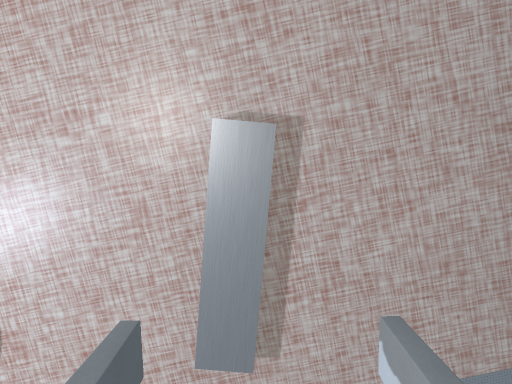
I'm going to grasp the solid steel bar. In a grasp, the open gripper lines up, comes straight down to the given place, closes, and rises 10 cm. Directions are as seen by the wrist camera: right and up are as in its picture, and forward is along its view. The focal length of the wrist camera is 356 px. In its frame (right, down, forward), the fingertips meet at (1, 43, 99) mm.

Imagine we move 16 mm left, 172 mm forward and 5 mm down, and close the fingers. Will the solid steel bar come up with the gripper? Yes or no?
Yes
